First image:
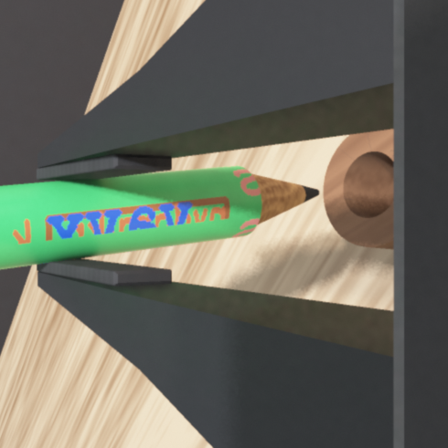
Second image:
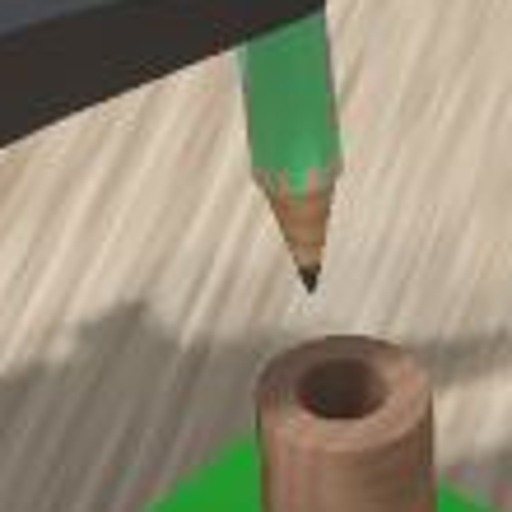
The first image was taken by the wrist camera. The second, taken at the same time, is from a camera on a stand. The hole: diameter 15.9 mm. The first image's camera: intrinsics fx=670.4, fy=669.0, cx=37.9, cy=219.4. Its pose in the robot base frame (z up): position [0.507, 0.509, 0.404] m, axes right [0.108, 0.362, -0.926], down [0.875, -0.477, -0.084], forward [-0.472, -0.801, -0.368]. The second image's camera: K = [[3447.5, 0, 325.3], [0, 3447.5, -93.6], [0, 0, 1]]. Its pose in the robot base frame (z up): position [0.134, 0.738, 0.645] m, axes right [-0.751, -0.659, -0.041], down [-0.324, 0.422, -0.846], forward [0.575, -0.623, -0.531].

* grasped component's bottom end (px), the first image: [317, 192]
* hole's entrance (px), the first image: [369, 184]
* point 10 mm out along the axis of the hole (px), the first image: [337, 180]
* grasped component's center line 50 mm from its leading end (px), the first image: [118, 214]
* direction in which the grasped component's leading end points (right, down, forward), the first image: [0.93, -0.10, 0.37]
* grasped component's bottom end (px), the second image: [311, 290]
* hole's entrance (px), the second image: [343, 390]
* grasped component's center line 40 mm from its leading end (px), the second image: [285, 69]
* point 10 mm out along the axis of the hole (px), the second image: [341, 343]
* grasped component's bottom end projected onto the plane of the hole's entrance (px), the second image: [316, 381]
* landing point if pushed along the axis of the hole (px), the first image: [380, 200]
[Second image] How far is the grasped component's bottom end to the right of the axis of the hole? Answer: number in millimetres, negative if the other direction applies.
-4.4
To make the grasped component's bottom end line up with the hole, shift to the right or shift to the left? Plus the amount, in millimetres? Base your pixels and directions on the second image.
right, 4.4 mm
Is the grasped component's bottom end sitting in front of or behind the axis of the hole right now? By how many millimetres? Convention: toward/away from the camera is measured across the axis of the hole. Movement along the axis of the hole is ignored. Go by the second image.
behind, 2.6 mm
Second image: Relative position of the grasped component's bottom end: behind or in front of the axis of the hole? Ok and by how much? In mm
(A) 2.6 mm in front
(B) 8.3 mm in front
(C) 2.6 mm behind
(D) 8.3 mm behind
C
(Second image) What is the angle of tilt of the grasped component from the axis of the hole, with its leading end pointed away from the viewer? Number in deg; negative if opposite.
-10
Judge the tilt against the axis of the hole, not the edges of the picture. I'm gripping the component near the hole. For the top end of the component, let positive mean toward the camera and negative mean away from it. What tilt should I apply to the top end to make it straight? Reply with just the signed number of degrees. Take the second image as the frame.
10
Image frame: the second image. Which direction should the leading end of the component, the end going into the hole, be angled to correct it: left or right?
left
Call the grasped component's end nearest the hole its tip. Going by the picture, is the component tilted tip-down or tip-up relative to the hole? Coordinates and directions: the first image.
tip-up
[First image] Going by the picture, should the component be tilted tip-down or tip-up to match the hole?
tip-down
